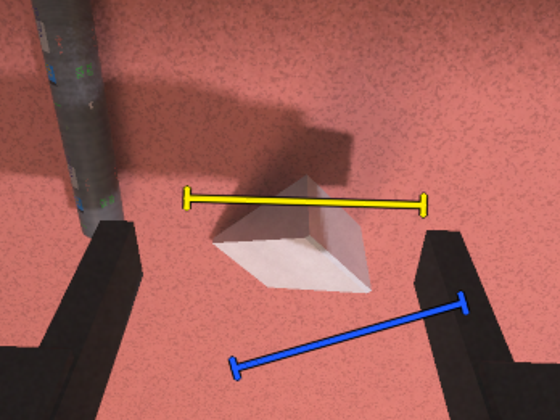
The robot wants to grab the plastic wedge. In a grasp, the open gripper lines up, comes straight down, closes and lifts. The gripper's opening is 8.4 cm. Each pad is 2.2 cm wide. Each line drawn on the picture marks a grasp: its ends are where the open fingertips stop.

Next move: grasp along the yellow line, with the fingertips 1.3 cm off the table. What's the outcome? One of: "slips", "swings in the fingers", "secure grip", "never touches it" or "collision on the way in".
slips
